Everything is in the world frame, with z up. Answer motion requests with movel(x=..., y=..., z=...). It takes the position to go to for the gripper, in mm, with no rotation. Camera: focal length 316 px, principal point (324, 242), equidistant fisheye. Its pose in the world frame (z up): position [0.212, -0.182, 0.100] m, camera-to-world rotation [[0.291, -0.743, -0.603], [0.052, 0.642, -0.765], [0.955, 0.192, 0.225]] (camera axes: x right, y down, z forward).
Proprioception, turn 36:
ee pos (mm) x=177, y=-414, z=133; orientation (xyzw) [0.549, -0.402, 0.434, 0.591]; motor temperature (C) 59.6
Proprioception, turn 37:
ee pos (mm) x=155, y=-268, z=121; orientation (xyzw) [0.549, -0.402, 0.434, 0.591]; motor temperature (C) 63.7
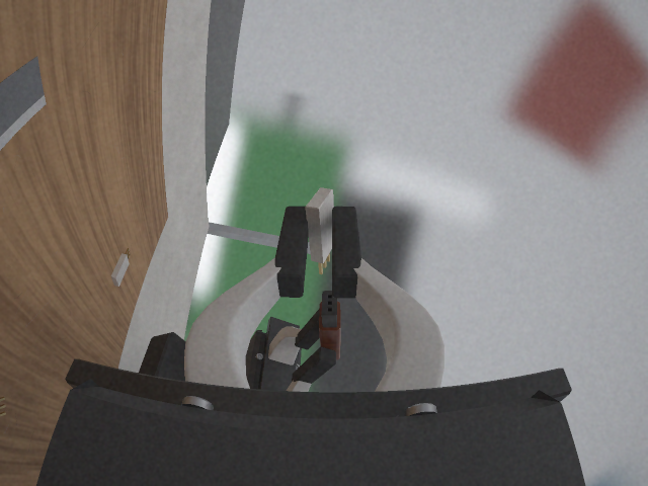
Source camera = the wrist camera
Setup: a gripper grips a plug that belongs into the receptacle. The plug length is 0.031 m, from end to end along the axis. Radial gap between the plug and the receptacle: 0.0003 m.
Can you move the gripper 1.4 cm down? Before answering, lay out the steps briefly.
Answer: Now at x=155, y=-268, z=121
Move by x=0, y=0, z=-14
x: 155 + 0 = 155
y: -268 + 0 = -268
z: 121 - 14 = 107
Answer: movel(x=155, y=-268, z=107)
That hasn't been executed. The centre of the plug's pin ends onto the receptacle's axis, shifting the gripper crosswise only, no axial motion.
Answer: movel(x=155, y=-268, z=122)
